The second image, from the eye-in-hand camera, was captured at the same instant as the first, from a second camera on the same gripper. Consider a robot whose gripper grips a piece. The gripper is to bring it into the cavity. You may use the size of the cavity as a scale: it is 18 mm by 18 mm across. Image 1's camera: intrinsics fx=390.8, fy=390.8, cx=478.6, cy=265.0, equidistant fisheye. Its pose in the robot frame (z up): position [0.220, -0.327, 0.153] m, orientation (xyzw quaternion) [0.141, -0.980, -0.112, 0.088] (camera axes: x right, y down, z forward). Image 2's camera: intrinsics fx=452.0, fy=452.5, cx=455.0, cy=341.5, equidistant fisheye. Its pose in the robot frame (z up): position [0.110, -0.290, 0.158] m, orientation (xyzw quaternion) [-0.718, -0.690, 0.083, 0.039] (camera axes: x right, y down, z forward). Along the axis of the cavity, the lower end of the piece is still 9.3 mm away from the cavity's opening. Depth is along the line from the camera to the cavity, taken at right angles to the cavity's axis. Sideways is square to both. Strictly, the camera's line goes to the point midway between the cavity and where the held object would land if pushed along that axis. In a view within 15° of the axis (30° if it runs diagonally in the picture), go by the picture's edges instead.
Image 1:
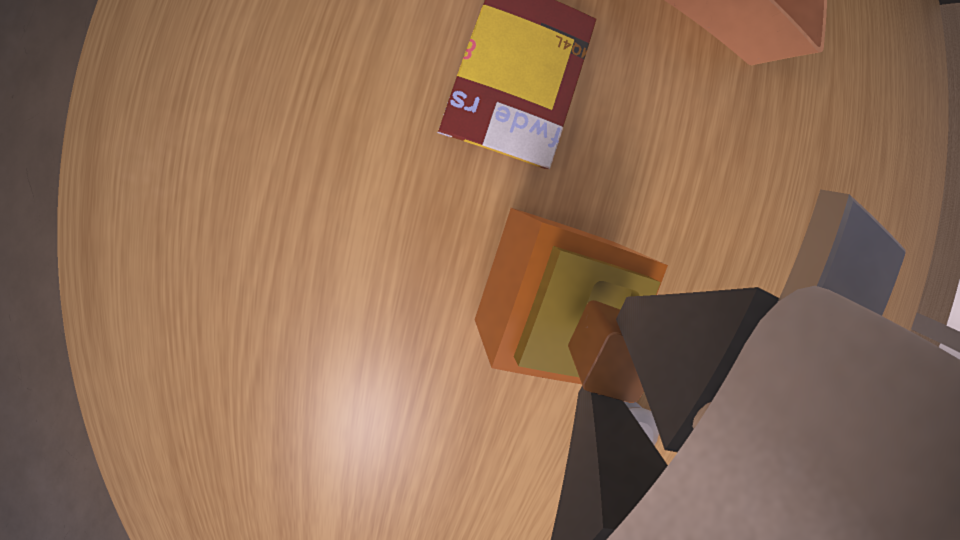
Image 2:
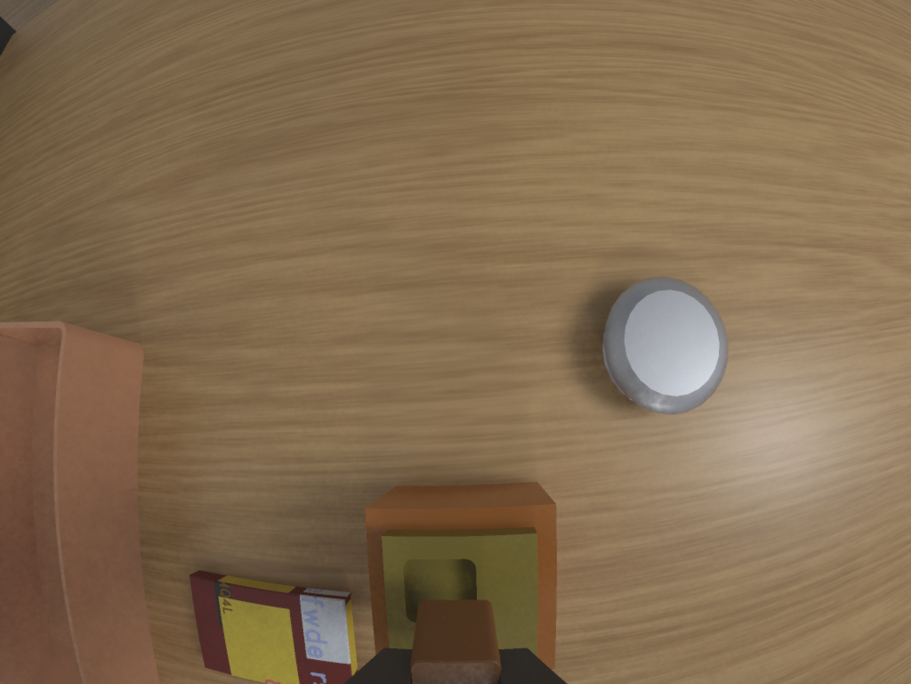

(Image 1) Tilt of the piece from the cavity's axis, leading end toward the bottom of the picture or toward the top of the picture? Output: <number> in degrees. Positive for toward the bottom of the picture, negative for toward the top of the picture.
-7

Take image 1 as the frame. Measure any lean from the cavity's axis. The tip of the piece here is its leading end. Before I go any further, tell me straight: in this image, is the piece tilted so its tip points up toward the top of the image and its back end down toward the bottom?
Yes

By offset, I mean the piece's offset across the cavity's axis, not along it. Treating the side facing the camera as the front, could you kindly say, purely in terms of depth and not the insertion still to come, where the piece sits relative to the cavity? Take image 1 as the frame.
In front of it

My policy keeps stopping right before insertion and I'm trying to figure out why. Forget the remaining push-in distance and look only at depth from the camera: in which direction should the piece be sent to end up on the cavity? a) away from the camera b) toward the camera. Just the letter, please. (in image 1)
a

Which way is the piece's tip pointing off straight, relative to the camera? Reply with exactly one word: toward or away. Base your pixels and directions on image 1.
away

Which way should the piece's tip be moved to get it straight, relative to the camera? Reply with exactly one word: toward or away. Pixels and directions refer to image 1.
toward

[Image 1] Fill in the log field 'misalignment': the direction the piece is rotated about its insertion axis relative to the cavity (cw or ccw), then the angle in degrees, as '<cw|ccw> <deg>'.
cw 2

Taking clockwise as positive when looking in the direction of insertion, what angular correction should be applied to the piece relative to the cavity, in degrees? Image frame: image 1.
-2°

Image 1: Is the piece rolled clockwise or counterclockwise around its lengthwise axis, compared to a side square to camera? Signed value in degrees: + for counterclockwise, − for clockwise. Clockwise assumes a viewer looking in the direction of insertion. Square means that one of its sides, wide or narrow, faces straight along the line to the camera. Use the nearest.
36
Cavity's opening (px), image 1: (609, 312)
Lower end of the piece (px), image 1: (602, 332)
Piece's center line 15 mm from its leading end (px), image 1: (616, 356)
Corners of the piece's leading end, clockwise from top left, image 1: (589, 297), (638, 315), (614, 363), (565, 348)
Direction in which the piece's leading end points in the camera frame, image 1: [0.04, -0.25, 0.97]
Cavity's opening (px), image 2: (440, 592)
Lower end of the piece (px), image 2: (455, 627)
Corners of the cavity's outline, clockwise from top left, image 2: (402, 558), (475, 558), (477, 623), (406, 622)
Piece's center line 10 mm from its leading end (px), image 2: (455, 653)
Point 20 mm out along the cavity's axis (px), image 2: (431, 625)
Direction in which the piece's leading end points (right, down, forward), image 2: [0.00, 0.00, 1.00]
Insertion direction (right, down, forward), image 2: [0.07, 0.17, 0.98]
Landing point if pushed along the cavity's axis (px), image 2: (457, 612)
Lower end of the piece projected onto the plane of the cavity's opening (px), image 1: (590, 320)
